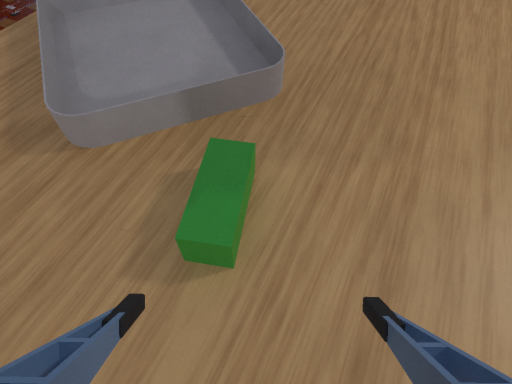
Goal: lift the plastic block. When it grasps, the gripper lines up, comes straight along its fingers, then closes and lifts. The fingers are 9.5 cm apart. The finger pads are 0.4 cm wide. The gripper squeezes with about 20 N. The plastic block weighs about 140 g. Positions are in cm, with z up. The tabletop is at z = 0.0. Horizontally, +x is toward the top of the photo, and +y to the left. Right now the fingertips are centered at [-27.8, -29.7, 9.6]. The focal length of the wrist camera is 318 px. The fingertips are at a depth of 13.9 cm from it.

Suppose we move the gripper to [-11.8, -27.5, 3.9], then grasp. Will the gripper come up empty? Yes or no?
Yes

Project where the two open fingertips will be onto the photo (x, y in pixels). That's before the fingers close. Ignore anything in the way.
[173, 135] and [282, 137]

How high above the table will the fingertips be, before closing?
3.9 cm

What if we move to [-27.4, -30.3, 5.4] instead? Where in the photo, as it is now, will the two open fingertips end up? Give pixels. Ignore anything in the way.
[177, 318] and [349, 320]

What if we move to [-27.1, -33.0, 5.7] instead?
[225, 310] and [397, 312]

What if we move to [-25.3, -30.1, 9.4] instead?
[165, 250] and [359, 253]
